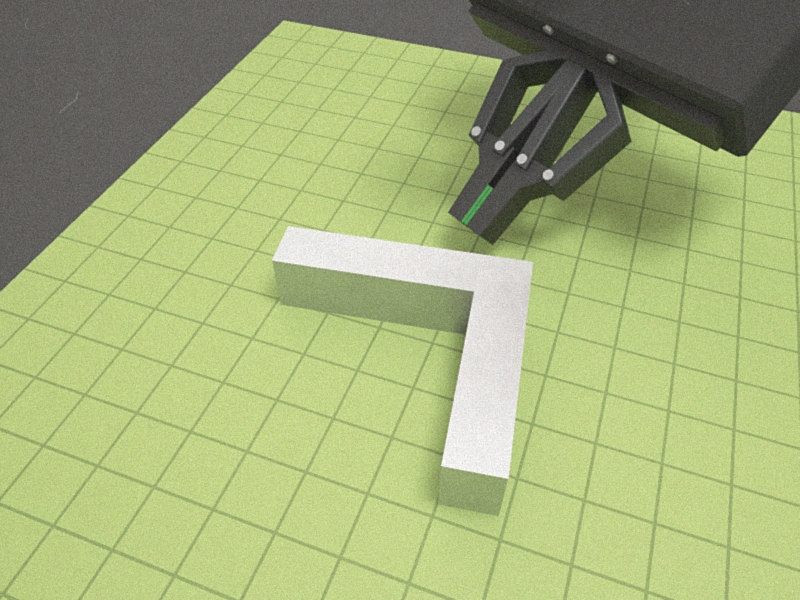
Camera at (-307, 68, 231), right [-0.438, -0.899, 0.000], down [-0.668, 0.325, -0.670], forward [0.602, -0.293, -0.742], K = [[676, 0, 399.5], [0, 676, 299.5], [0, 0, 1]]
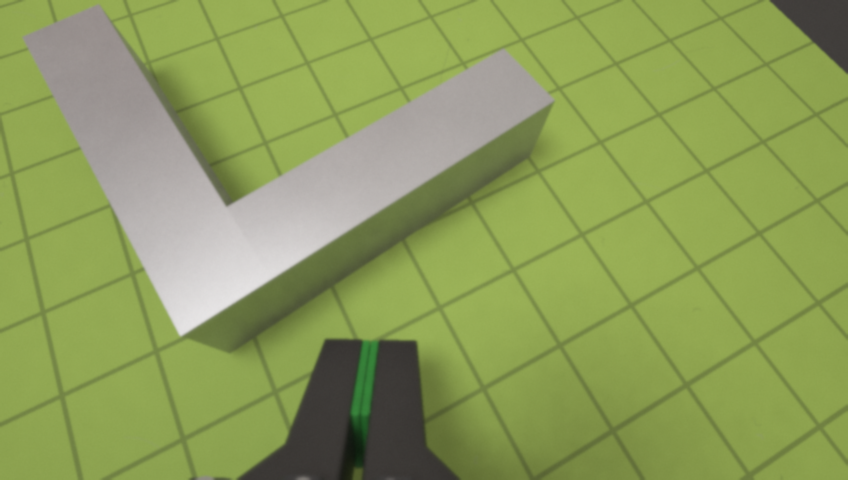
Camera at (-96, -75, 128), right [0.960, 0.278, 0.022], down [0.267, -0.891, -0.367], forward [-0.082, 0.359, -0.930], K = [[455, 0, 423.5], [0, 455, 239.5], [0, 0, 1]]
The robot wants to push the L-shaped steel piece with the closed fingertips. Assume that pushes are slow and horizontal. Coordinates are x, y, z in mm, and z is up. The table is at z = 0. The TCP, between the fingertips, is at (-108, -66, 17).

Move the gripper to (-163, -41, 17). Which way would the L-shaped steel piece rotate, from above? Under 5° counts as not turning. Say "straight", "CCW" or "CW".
CW

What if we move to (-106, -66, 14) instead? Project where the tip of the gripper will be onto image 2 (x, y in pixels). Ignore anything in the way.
(382, 370)
